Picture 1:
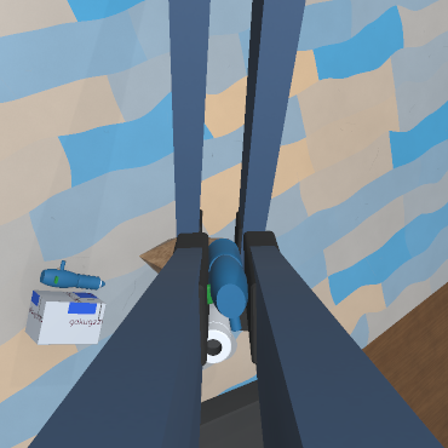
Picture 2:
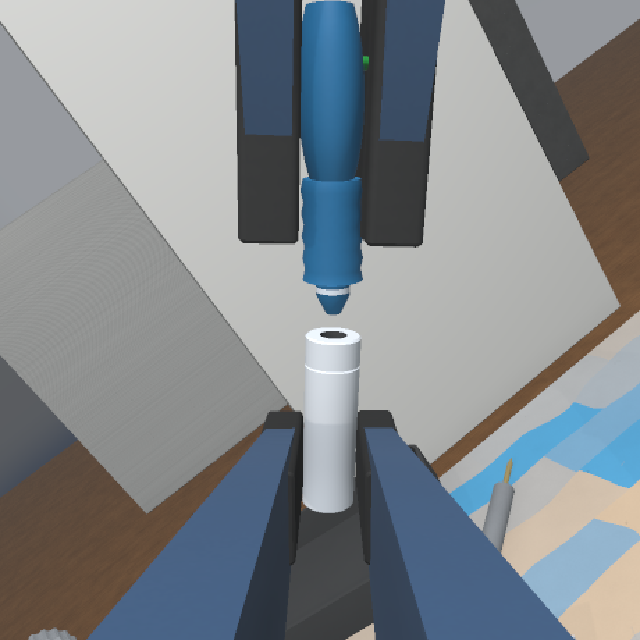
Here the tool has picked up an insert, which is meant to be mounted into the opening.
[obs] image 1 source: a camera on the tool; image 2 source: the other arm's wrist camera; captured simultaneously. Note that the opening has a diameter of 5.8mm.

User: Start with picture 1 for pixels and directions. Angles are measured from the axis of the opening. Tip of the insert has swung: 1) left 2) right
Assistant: 1

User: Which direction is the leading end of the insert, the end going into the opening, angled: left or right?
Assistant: left

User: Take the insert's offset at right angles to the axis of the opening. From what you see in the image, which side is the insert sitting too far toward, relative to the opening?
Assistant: The right

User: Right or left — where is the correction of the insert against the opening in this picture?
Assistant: Left

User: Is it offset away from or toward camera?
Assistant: Toward

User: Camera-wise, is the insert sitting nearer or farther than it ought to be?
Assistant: nearer

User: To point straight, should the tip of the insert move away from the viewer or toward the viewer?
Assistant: toward

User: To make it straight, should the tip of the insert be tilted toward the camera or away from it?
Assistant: The tip should be tilted 2° toward the camera.

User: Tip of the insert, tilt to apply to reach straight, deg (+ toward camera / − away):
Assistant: 2°
